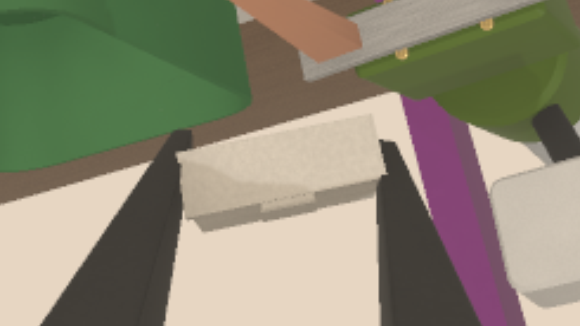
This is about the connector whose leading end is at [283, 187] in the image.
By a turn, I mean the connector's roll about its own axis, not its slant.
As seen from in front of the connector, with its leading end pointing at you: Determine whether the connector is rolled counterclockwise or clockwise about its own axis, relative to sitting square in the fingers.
clockwise

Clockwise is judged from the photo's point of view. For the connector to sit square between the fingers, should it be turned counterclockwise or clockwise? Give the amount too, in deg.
clockwise, 14.2 degrees
